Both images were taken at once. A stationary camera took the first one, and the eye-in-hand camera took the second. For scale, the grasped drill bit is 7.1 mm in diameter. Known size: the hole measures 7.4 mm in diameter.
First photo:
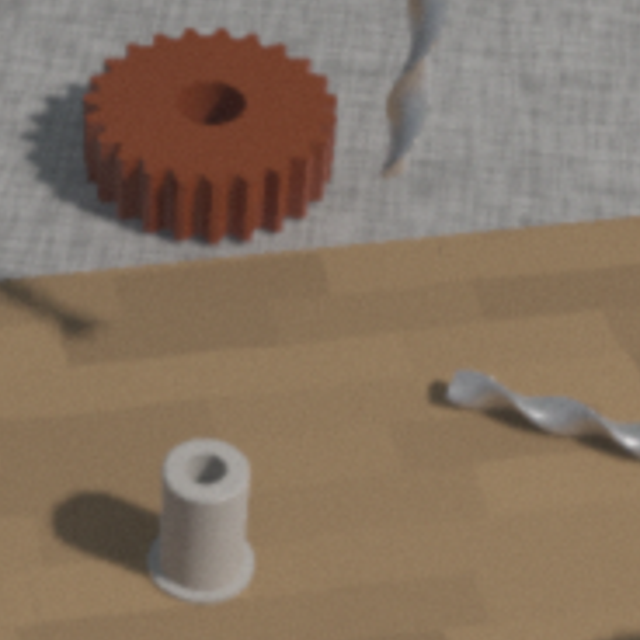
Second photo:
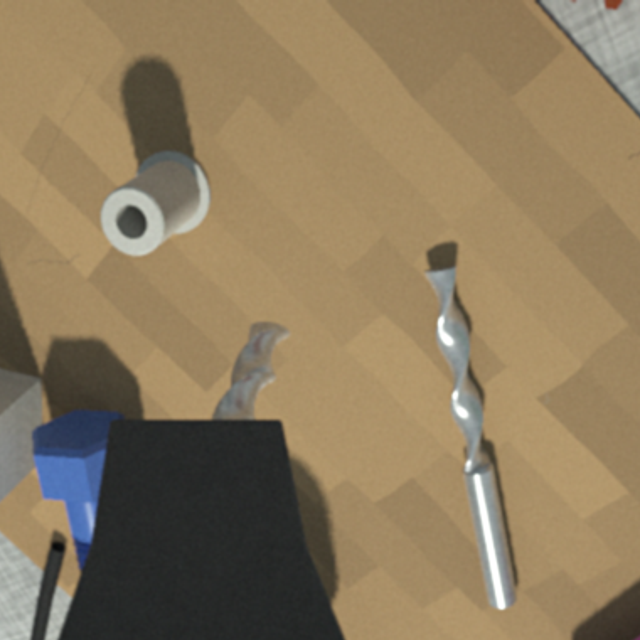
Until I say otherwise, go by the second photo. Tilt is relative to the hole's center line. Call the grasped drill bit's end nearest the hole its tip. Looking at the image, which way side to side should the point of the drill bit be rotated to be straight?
Right
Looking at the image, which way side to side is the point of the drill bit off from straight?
Left
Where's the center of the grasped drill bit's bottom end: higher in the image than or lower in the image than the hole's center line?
Lower
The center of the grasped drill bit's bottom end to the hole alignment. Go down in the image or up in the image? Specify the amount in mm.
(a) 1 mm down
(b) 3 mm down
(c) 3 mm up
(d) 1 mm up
c
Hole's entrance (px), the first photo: [205, 468]
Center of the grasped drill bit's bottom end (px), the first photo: [393, 170]
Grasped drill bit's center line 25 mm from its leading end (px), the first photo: [423, 28]
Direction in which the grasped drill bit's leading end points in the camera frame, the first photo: [-0.11, 0.72, 0.69]
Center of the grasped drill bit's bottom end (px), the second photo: [270, 330]
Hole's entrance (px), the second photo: [131, 222]
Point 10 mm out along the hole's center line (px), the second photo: [111, 236]
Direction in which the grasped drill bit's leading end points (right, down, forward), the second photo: [0.21, -0.52, 0.83]
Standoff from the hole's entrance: 38 mm
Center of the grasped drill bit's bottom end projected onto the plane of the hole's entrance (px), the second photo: [325, 259]
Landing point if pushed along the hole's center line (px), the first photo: [370, 345]
